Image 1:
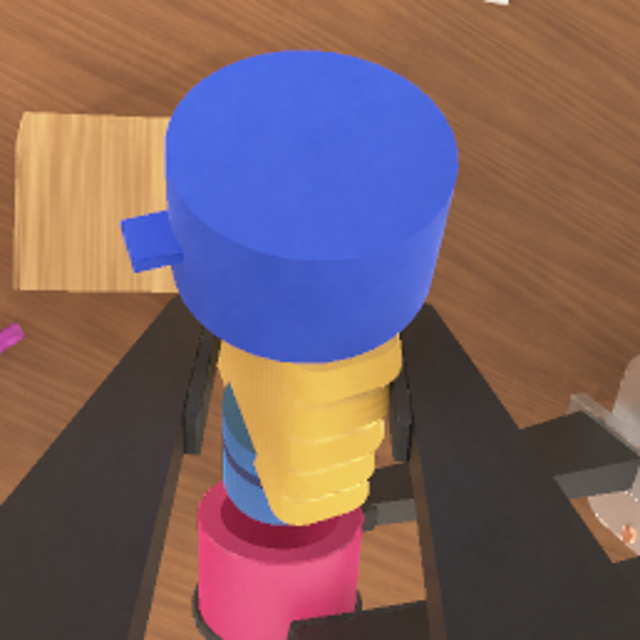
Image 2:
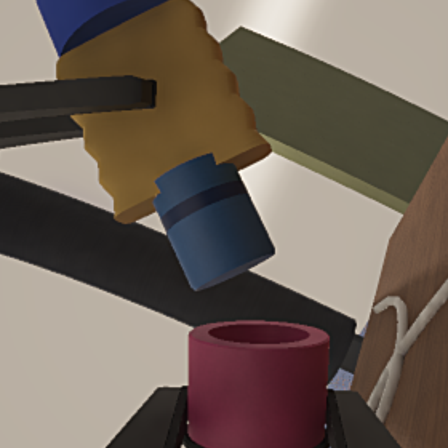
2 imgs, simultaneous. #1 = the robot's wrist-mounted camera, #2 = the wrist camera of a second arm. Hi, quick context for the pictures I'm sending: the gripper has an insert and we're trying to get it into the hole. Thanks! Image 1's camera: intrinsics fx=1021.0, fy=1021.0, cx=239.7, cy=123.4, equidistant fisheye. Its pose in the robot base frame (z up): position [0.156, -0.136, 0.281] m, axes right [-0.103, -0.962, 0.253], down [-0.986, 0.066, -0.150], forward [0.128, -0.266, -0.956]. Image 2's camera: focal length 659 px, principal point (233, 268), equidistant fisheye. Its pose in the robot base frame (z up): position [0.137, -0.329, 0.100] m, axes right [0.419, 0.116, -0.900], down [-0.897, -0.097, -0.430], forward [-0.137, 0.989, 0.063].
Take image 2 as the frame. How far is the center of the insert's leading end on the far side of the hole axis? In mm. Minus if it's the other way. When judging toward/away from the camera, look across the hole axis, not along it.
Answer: 3
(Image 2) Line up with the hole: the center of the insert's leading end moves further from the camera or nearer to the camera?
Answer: Nearer
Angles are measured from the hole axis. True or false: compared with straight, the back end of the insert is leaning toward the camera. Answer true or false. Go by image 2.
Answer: false
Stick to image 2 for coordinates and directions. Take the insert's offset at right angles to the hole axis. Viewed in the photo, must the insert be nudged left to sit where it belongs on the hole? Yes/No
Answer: No
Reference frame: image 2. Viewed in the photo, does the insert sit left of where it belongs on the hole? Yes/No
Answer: Yes
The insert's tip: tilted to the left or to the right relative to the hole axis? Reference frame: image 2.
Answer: Right
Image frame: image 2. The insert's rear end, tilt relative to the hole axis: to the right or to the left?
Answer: Left
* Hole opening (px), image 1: (280, 511)
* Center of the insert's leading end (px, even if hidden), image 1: (280, 475)
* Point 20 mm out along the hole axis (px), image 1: (283, 424)
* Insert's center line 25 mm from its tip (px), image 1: (287, 404)
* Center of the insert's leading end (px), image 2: (235, 272)
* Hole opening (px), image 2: (259, 333)
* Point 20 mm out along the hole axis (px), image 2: (261, 242)
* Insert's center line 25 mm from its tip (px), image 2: (188, 173)
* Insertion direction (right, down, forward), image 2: [-0.02, 0.99, 0.10]
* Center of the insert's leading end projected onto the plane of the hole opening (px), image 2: (234, 330)
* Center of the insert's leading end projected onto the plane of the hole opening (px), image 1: (278, 531)
